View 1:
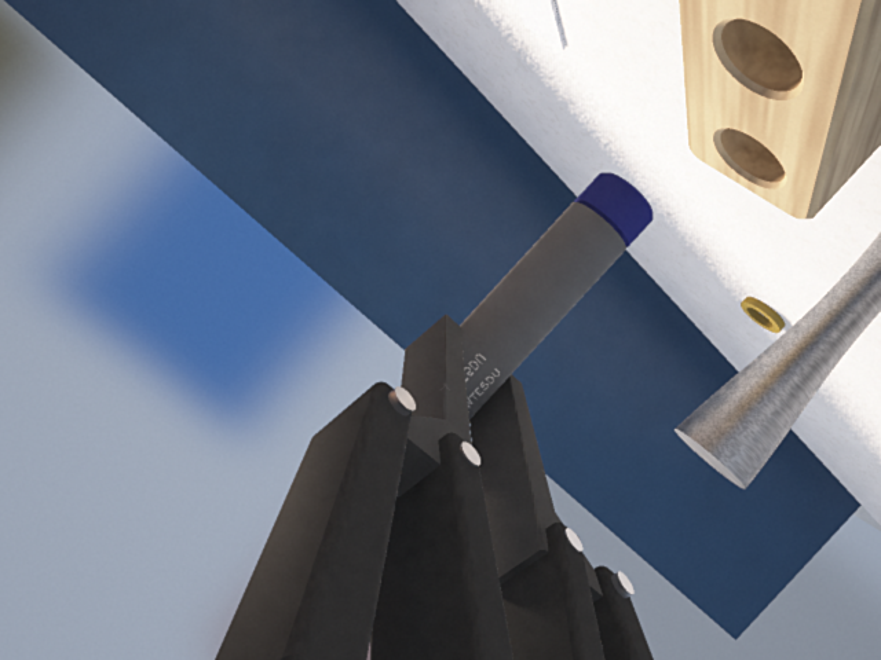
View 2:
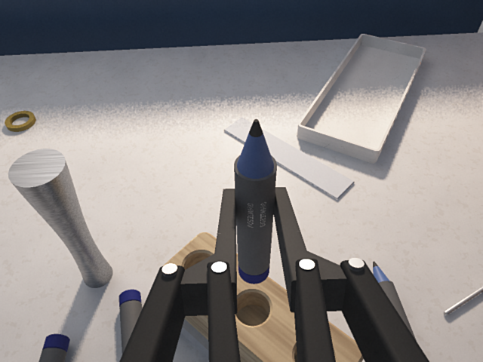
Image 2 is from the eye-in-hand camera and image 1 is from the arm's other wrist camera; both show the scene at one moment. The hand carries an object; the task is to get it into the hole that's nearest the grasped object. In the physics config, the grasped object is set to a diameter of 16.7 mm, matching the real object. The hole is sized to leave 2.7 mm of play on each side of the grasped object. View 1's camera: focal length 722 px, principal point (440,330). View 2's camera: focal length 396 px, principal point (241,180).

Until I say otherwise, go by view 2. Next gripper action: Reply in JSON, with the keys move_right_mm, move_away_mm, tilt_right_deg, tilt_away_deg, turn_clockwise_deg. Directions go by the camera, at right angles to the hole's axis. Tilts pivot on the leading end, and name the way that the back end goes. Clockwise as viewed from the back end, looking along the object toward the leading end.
{"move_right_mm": -0.6, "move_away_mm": -0.9, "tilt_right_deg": 0, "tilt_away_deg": 0, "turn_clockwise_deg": 0}
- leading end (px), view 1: (628,194)
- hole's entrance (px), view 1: (756,60)
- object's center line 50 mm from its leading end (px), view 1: (484,350)
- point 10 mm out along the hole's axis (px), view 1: (727,92)
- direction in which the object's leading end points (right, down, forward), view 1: [0.68, -0.74, -0.01]
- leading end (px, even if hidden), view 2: (253,270)
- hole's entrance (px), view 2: (252,307)
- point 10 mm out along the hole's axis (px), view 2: (252,300)
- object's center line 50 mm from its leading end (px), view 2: (254,213)
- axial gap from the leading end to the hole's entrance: 42.9 mm
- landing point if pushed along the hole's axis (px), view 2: (253,306)
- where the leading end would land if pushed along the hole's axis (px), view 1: (752,59)
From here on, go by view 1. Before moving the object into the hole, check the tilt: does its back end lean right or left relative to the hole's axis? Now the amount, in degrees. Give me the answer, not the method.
0°
